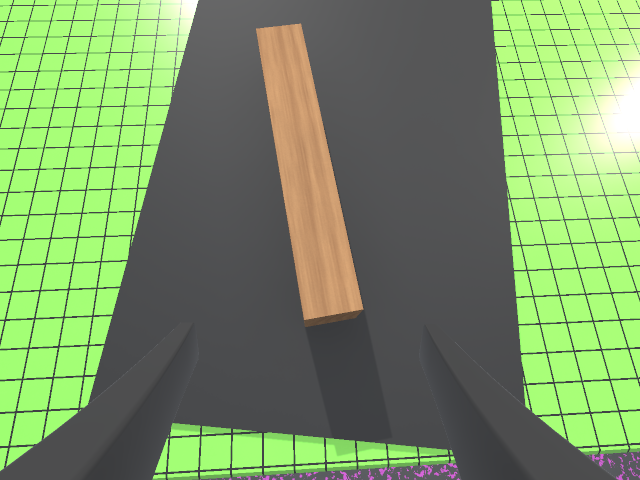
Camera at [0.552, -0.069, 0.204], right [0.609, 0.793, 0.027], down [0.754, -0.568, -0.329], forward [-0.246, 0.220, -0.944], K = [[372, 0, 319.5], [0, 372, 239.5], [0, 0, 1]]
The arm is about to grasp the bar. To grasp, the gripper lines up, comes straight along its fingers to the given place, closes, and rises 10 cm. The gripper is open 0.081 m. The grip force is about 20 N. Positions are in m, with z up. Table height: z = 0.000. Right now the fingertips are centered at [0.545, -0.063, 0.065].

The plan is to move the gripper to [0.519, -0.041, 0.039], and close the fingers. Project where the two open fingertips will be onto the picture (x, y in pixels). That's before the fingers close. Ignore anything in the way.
[226, 268] and [402, 270]

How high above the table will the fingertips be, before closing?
0.039 m

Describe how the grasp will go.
The fingers miss it, and close on air.
